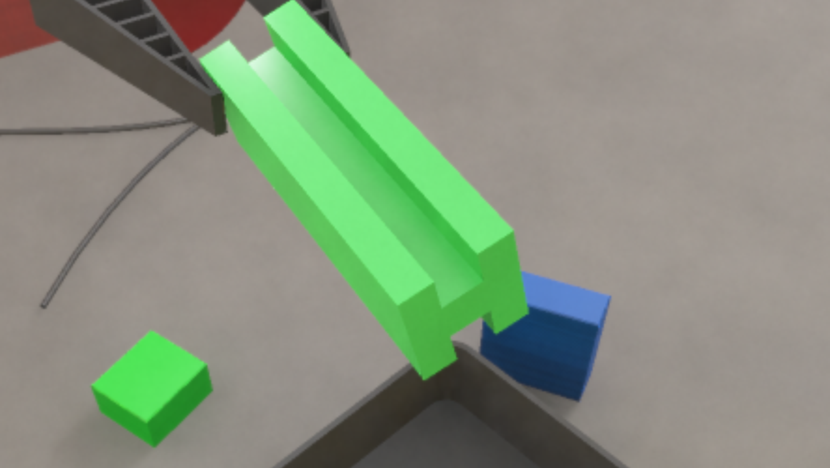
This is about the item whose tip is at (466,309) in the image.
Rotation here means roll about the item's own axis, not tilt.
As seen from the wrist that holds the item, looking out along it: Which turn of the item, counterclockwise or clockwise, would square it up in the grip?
counterclockwise
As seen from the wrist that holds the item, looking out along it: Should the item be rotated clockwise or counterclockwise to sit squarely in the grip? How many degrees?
17 deg counterclockwise
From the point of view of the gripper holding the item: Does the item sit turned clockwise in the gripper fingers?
yes
